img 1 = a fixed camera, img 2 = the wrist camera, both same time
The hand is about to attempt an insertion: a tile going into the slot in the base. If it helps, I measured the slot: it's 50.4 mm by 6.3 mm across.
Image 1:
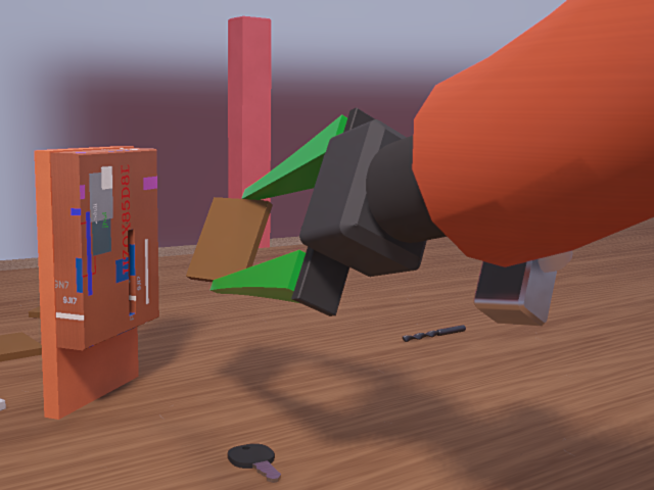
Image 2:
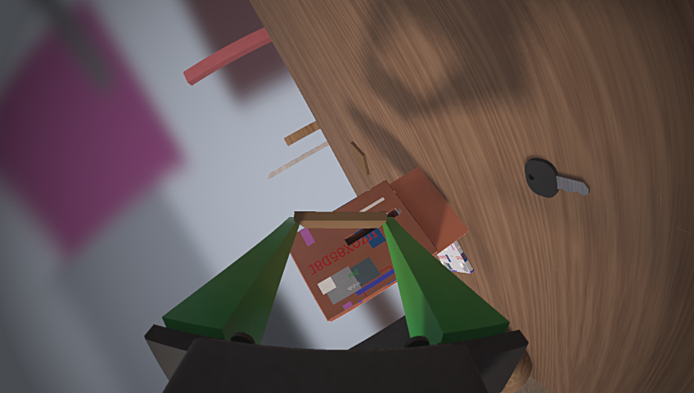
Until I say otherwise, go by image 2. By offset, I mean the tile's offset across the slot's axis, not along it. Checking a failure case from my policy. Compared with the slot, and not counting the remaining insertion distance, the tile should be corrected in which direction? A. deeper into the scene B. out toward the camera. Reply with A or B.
A
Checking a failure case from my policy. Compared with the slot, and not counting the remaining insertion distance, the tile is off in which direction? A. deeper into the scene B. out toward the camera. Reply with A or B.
B
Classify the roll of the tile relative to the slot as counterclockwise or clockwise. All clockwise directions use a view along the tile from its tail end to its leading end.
clockwise
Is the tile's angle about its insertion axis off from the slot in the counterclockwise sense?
No.
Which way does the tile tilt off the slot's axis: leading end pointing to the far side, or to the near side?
far side
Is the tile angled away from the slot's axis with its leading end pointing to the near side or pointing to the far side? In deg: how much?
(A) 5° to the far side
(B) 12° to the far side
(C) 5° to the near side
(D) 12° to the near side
B
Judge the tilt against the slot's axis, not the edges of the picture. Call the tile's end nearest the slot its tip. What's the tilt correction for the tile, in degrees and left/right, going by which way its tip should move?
4° right
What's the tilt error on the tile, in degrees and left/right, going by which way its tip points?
4° left
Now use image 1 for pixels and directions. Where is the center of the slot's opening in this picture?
[131, 272]
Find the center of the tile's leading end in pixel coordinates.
[202, 237]
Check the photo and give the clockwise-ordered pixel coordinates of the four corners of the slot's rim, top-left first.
[127, 230], [133, 229], [135, 312], [129, 315]
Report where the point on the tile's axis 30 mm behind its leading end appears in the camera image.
[244, 241]
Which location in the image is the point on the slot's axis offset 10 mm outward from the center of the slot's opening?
[146, 273]
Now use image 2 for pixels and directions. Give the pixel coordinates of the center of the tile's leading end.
[341, 224]
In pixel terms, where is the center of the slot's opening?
[372, 226]
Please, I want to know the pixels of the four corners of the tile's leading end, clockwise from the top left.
[305, 220], [378, 220], [378, 228], [304, 228]
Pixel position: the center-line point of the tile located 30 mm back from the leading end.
[340, 218]
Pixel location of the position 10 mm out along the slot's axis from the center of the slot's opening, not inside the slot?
[372, 223]
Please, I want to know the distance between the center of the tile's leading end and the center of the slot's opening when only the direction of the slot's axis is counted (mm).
46.7 mm
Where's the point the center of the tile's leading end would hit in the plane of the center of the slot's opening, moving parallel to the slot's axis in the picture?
[348, 241]
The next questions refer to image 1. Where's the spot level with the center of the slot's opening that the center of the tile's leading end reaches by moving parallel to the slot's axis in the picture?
[130, 232]
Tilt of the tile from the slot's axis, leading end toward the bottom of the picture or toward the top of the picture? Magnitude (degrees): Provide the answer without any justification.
up, 1°
